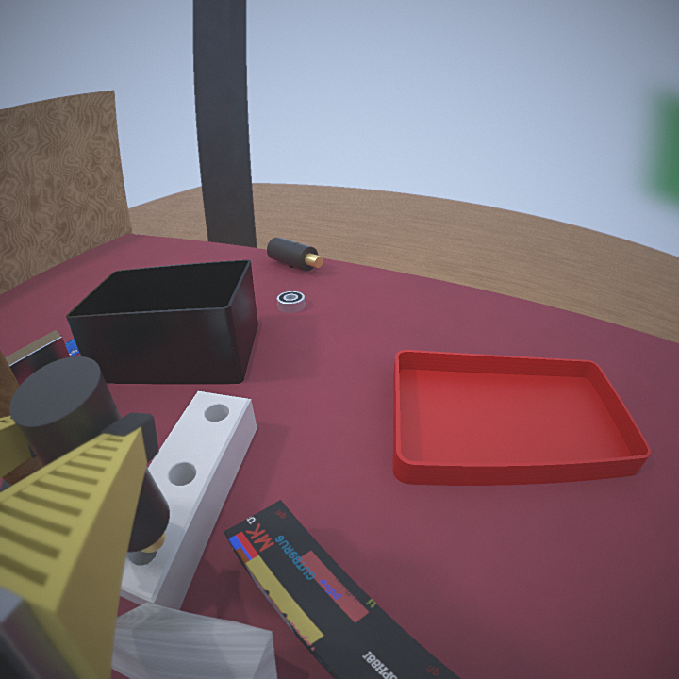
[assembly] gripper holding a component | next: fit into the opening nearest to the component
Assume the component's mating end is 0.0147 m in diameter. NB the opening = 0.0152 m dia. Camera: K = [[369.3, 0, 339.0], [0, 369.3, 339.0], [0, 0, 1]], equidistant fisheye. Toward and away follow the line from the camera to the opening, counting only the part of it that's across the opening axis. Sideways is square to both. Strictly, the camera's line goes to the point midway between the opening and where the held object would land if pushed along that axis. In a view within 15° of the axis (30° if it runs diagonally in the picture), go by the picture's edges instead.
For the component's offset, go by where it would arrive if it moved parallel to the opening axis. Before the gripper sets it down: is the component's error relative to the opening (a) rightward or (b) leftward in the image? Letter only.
a

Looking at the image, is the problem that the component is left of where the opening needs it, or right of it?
It's right of it.
